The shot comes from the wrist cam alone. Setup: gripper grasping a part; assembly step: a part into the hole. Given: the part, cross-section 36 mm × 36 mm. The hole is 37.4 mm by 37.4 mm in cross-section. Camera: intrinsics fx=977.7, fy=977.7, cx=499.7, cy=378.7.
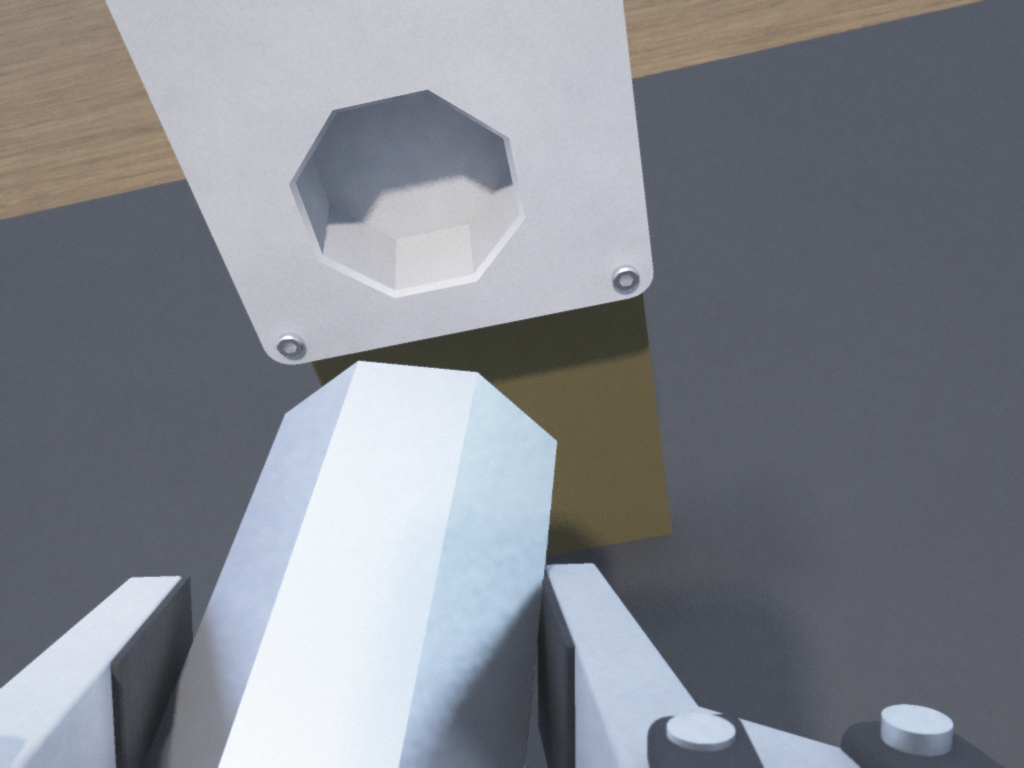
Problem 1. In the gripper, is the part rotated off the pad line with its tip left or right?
Right
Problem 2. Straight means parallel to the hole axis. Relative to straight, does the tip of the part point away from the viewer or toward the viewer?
toward
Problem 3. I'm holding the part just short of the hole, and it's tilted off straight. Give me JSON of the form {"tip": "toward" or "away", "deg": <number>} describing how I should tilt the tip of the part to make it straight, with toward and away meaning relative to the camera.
{"tip": "away", "deg": 2}
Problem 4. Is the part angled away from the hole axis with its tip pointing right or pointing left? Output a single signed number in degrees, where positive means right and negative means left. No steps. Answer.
10
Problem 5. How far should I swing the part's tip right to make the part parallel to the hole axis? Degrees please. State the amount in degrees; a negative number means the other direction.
-10
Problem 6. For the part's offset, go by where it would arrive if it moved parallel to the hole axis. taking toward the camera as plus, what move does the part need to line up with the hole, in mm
+6.1 mm
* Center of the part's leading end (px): (421, 466)
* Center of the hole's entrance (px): (409, 201)
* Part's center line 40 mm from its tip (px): (355, 742)
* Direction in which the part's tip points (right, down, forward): [0.11, -0.66, 0.74]
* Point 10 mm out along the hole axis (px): (409, 231)
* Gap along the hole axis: 60.7 mm
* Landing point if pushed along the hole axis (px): (419, 231)
